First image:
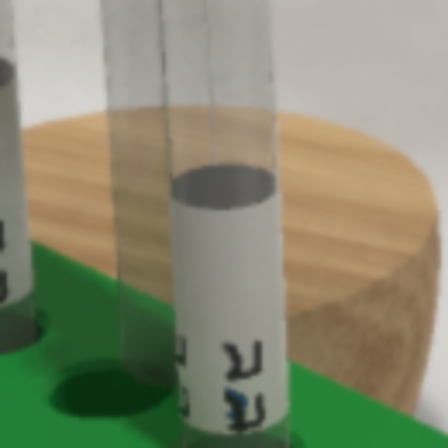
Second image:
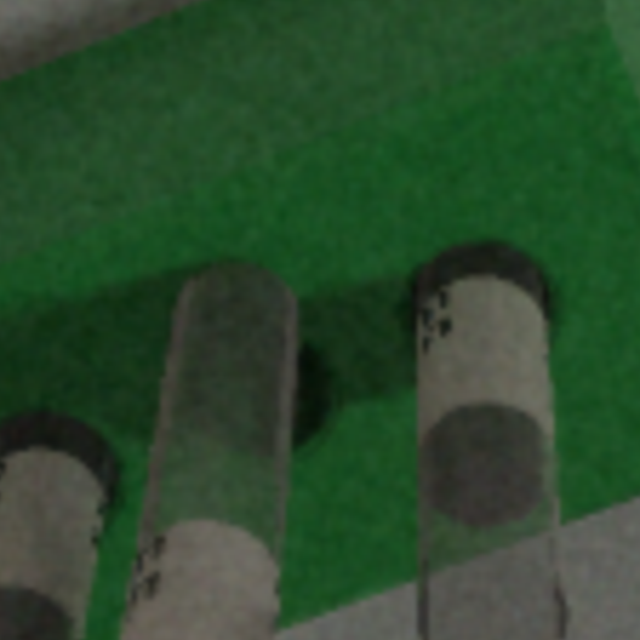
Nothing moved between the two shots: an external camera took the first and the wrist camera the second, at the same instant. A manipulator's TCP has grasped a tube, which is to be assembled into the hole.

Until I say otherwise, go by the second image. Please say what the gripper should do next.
Move the tube 2 mm right and 6 mm to the far side. Then slide it straight in.
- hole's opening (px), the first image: [107, 388]
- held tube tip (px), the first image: [174, 366]
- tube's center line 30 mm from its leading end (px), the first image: [155, 32]
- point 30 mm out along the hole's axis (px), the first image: [85, 52]
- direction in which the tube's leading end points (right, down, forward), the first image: [0.04, 0.86, 0.51]
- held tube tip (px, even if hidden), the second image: [238, 314]
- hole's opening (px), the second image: [261, 397]
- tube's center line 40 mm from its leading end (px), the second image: [204, 595]
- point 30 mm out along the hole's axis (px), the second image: [240, 606]
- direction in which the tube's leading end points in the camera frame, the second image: [0.00, -0.44, 0.90]
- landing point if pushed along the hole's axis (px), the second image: [238, 313]
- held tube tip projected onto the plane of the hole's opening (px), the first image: [174, 367]
